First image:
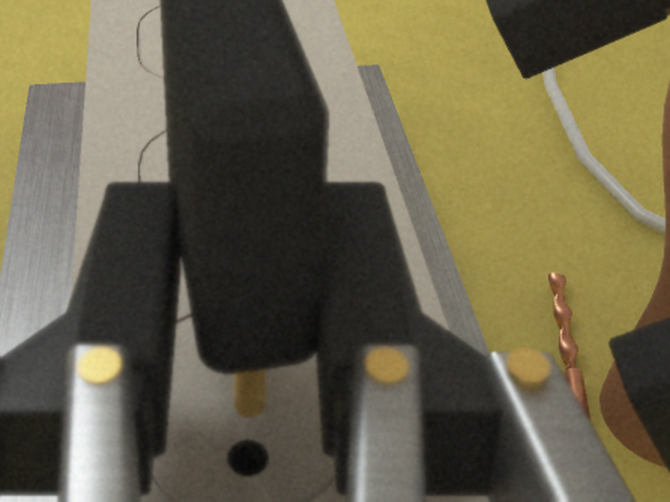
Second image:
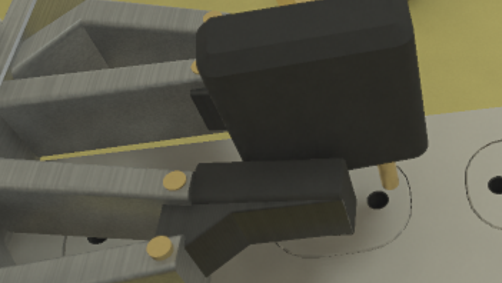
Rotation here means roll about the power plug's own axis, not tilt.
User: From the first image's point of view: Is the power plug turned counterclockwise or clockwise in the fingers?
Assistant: Counterclockwise
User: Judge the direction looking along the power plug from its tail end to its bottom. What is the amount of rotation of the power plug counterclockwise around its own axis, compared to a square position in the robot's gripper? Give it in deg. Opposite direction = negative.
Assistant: 10
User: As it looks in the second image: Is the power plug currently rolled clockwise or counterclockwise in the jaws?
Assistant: Counterclockwise
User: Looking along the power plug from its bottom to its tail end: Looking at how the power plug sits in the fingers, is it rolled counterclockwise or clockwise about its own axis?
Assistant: Clockwise
